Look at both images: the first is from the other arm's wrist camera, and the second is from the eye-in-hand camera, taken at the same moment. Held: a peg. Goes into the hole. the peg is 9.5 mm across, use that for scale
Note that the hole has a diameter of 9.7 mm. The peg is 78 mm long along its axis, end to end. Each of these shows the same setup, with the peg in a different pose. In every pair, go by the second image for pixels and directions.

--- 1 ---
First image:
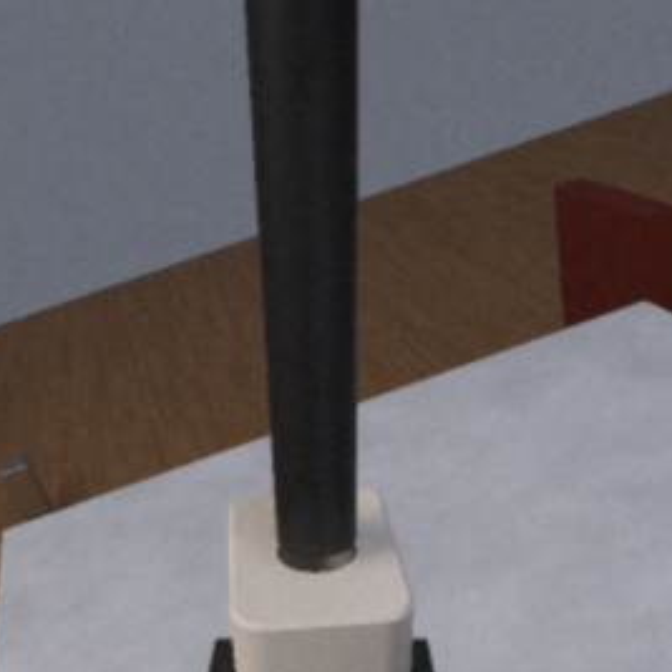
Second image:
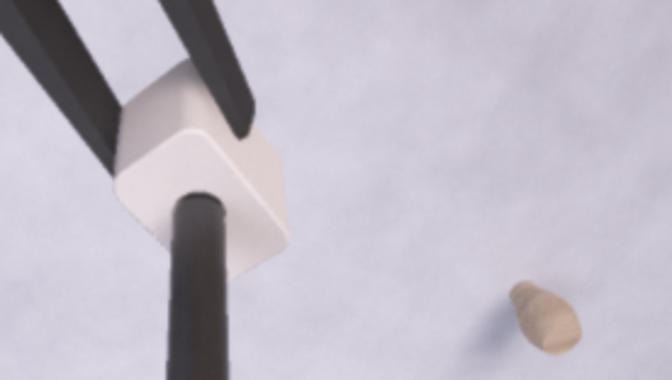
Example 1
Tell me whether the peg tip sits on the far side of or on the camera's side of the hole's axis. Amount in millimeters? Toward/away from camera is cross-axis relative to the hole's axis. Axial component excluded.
0.0 mm
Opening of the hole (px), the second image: (198, 214)
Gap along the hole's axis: 1.9 mm

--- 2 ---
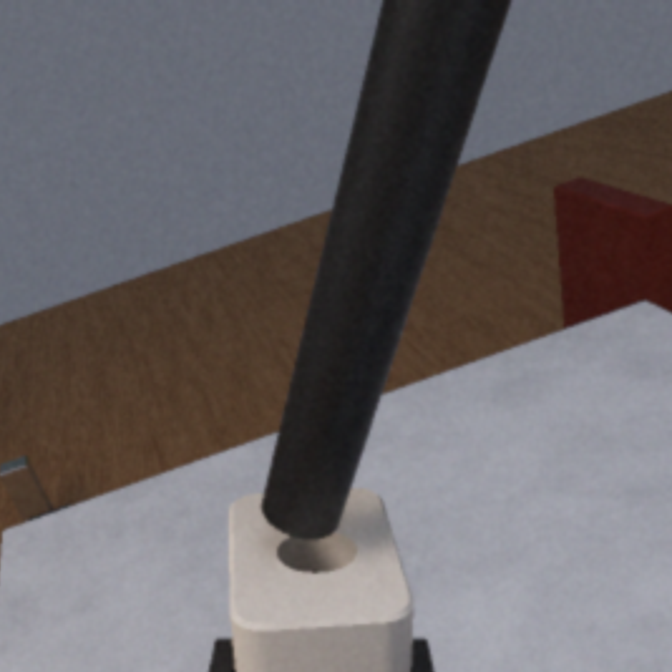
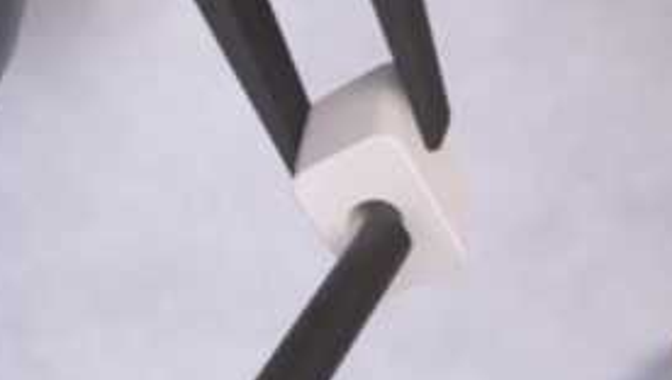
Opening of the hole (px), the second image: (374, 223)
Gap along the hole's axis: 4.6 mm

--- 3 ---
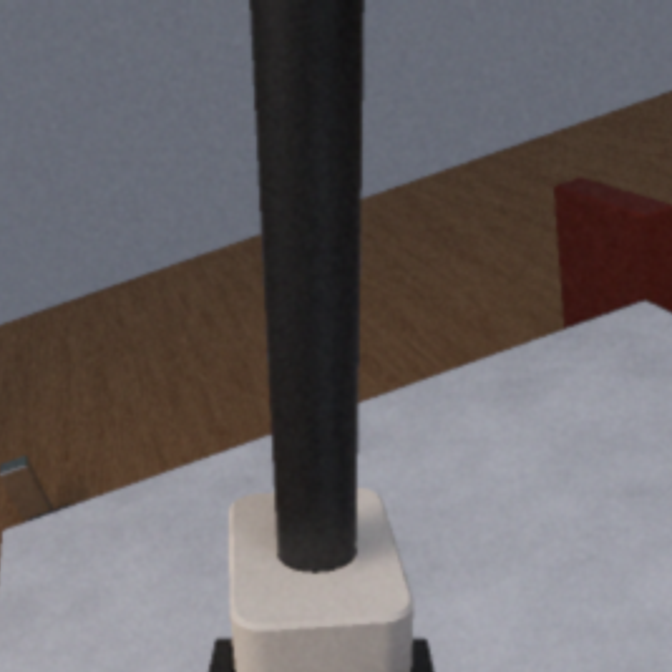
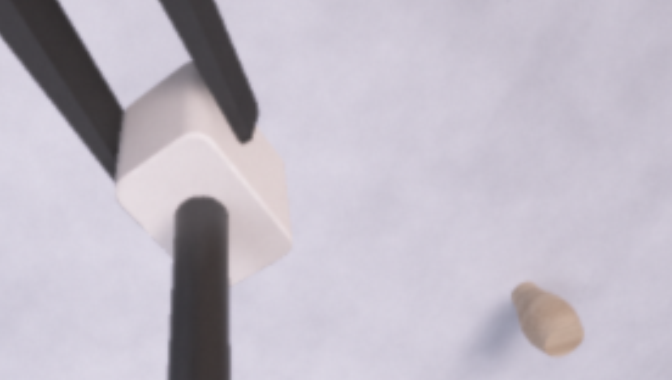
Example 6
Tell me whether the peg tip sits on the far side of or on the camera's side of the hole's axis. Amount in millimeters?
0.0 mm
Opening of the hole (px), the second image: (201, 219)
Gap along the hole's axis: 0.2 mm
